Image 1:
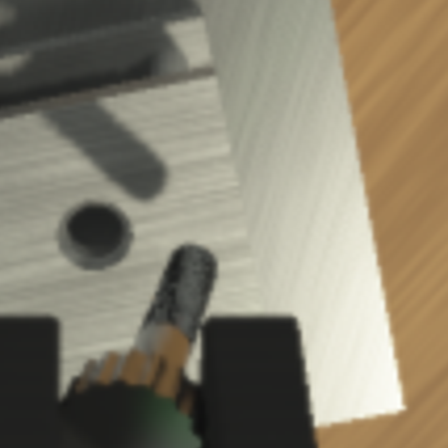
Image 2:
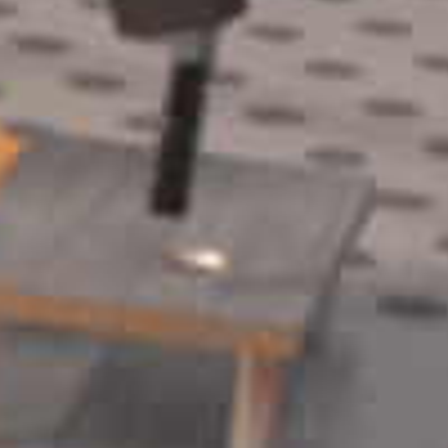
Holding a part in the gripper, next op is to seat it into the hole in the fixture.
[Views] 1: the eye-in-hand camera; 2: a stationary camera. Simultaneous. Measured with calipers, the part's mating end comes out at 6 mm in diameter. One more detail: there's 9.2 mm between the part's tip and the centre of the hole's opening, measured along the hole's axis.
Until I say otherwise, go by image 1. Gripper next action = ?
Tilt the part's rear end 13 deg to the right, pivoting on its tip. Move the part 11 mm to the left. Then slide it straight in.
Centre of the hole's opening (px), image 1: [94, 235]
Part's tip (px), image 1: [193, 266]
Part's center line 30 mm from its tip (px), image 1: [143, 399]
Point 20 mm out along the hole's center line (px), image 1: [95, 313]
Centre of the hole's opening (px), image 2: [193, 262]
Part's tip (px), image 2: [165, 218]
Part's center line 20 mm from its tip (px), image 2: [192, 58]
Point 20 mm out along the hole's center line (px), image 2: [207, 111]
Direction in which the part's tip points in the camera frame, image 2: [-0.18, 0.98, 0.07]
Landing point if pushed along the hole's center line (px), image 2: [159, 288]
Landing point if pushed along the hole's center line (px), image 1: [189, 232]
